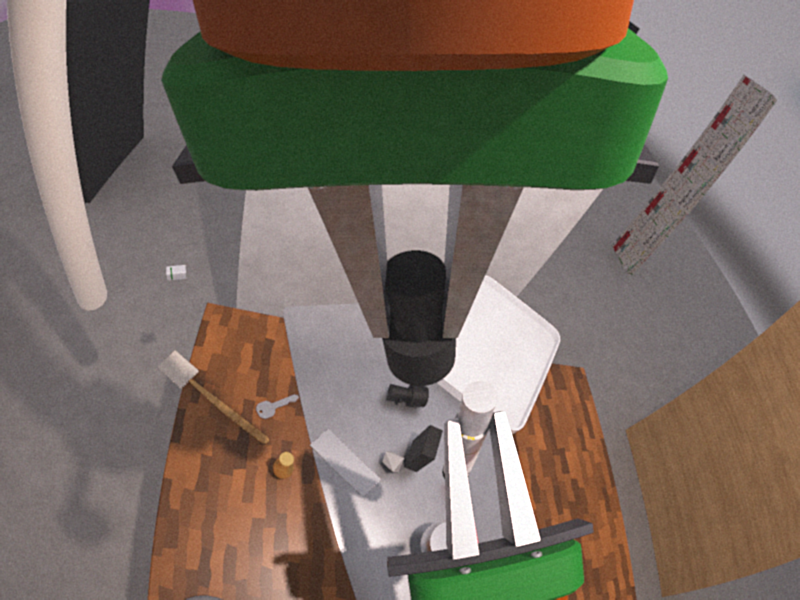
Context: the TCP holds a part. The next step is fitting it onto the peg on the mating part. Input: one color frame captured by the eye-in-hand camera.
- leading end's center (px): [421, 356]
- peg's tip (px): [480, 396]
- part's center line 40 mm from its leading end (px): [414, 285]
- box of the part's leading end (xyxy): [387, 328, 455, 386]
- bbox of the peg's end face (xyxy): [462, 380, 497, 412]
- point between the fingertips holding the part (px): [415, 318]
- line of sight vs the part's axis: 33 degrees
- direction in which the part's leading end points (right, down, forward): [0.09, 0.65, 0.75]
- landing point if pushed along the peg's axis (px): [420, 393]
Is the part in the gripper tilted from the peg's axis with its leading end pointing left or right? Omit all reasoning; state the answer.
right
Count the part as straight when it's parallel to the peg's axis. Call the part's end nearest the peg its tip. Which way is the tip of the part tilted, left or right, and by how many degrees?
Right, 4 degrees
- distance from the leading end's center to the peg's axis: 2.72 cm
